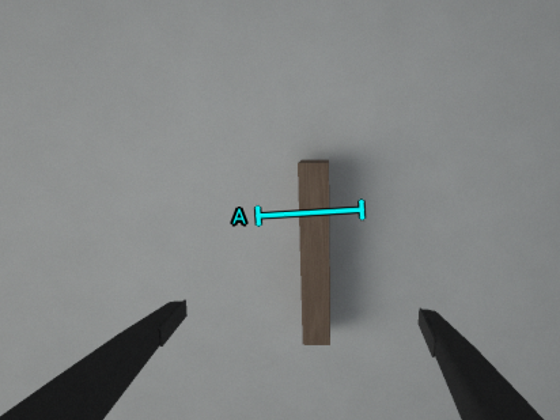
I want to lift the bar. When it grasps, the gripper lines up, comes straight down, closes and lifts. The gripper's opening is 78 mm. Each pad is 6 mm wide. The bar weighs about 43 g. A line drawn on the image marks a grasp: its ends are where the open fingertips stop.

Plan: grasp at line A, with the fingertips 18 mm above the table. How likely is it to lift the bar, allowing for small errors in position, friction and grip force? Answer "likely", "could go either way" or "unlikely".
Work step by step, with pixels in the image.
Open fingertips: (258, 215) and (361, 209)
Way in: clear.
The fingers overlap it by 4 mm from their tips.
Width at the pads: 21 mm
Once gripped, the pads press on it head-on.
Weight: about 43 g
Center of mass: (315, 253), 35 mm horizontally from the middle of where it's gripped
The pads can hold that.
Answer: likely
